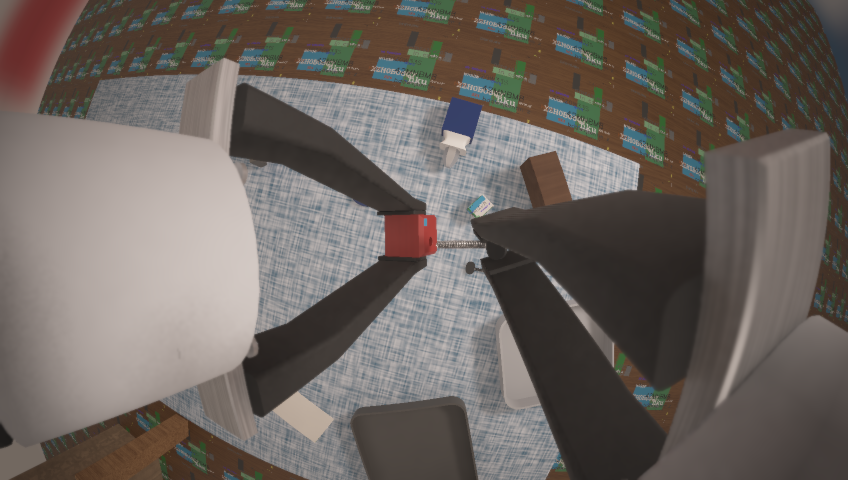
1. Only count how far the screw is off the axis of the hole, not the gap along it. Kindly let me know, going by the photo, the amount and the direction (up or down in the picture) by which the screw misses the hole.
Down, 1.5 mm

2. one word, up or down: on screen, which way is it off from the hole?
down

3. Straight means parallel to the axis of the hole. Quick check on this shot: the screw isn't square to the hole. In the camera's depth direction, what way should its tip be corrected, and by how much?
Toward the camera, 17.7°

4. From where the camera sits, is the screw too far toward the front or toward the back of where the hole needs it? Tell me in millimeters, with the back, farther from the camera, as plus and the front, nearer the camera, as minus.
-3.3 mm

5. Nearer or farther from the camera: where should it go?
farther

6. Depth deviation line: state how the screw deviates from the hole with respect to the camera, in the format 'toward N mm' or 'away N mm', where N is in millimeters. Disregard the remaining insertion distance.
toward 3.3 mm
